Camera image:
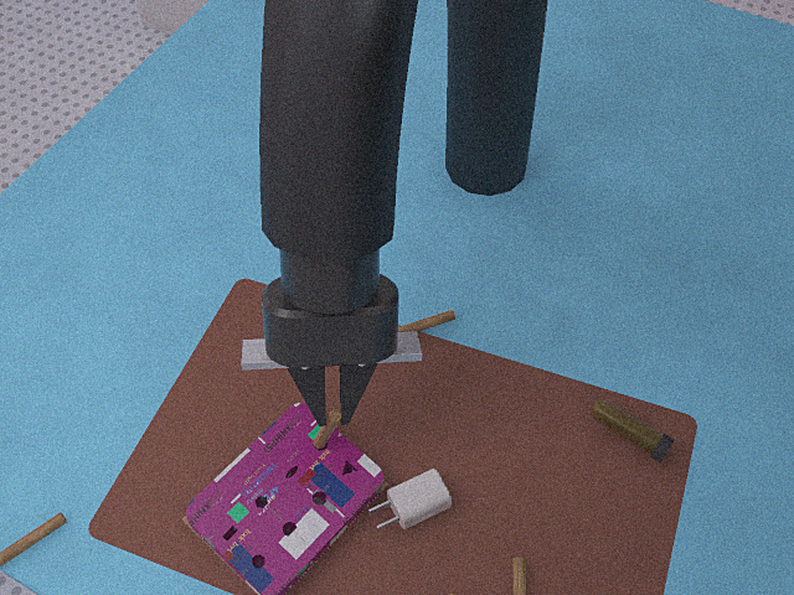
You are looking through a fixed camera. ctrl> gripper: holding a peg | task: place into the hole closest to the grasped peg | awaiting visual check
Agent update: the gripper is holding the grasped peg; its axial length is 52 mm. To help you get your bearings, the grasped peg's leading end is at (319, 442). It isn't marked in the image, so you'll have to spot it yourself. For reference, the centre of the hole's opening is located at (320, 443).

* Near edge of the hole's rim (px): (320, 450)
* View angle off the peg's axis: 23 degrees
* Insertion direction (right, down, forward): [-0.08, 0.50, 0.86]
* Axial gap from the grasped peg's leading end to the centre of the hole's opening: 0.10 cm
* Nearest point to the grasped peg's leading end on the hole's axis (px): (320, 442)
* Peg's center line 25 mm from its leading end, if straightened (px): (319, 429)
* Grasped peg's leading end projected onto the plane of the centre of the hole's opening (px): (319, 443)

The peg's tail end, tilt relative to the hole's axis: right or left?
Right

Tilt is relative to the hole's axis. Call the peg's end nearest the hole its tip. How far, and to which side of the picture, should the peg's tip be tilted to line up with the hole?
12° to the right
